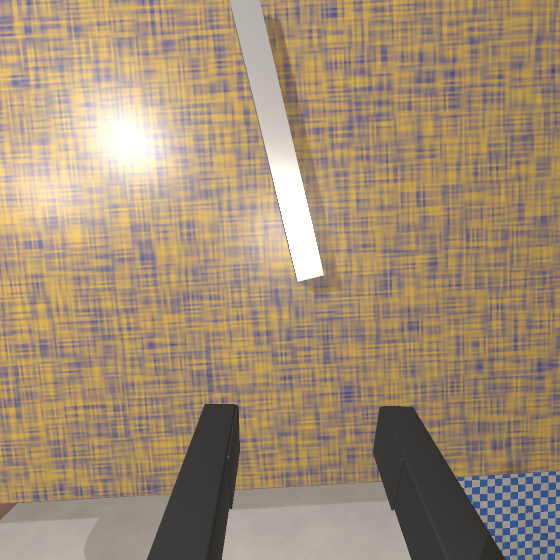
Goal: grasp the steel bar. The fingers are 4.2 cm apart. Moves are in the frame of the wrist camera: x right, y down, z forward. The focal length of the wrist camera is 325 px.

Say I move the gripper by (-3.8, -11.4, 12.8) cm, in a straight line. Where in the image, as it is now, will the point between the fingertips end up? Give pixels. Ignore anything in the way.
(237, 182)

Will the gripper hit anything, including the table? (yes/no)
yes
